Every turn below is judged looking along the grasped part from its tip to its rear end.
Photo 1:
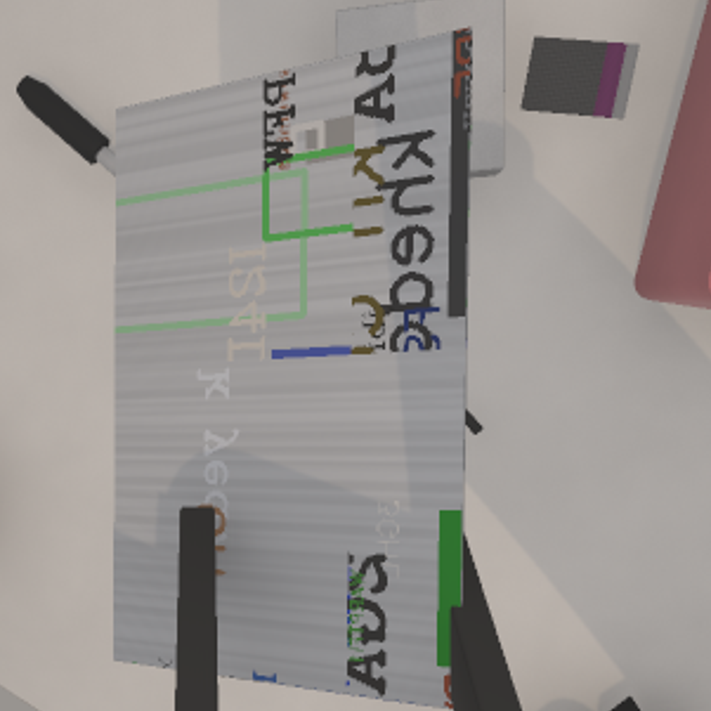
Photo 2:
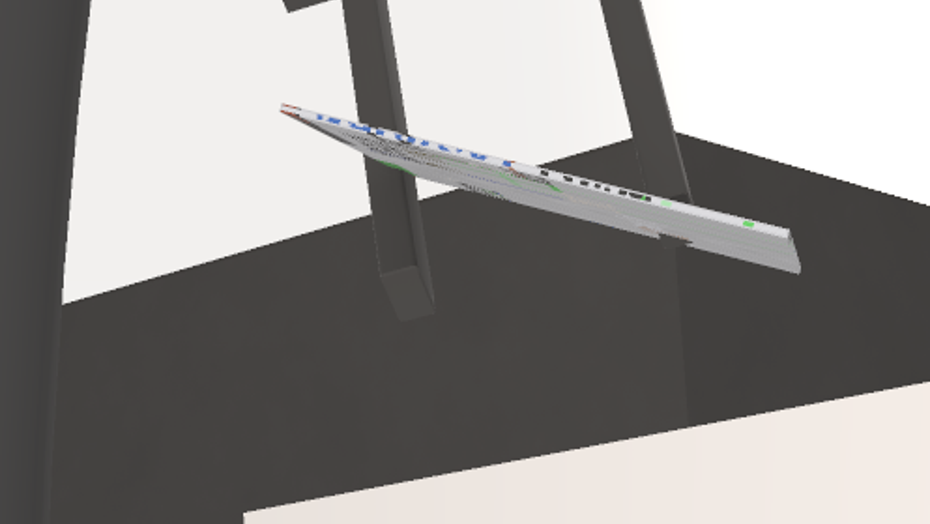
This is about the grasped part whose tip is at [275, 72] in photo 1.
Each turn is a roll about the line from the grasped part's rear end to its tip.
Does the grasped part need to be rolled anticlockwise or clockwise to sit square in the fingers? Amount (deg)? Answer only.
Anticlockwise, 30°
